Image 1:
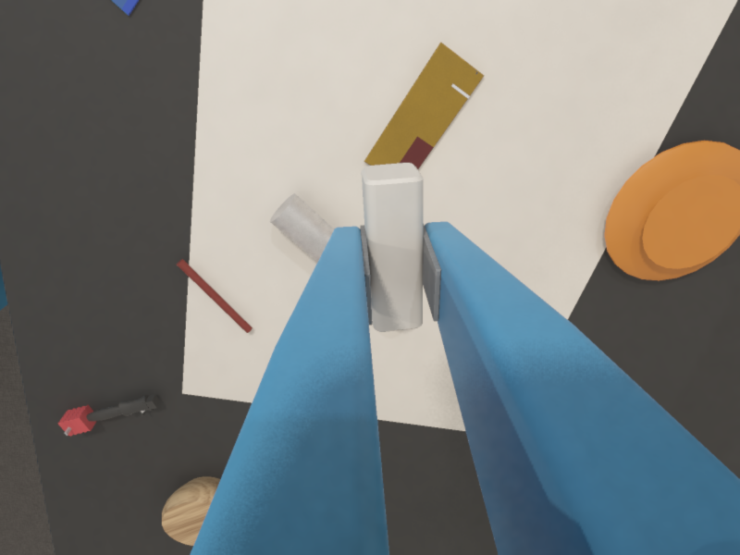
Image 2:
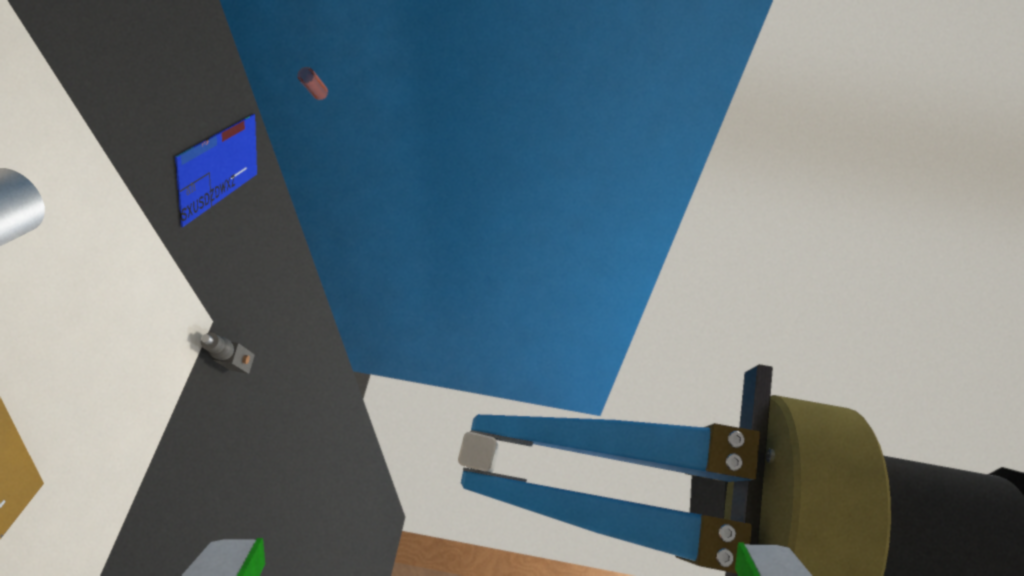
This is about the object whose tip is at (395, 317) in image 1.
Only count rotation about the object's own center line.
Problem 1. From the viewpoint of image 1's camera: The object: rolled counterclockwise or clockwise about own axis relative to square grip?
Counterclockwise
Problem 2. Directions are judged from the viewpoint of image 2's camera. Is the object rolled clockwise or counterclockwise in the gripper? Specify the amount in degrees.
3° clockwise
